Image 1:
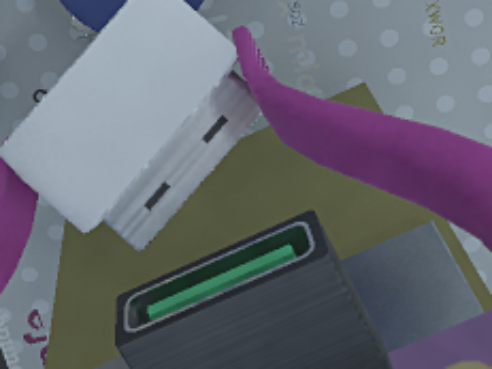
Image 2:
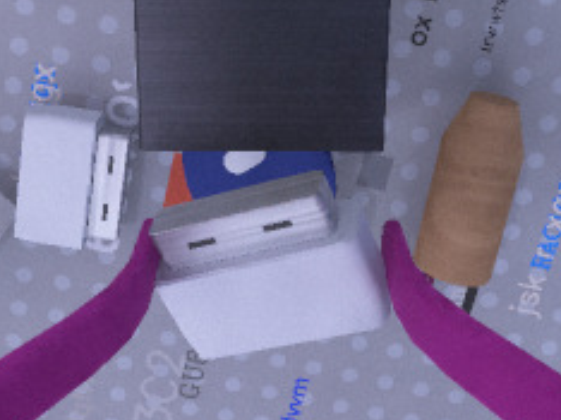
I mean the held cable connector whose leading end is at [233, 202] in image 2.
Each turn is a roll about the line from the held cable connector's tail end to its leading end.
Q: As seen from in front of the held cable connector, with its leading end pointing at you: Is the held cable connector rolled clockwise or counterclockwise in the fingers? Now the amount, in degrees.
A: 9 degrees clockwise

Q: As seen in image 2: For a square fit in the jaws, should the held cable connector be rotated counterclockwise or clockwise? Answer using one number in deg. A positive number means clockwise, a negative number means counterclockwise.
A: -9
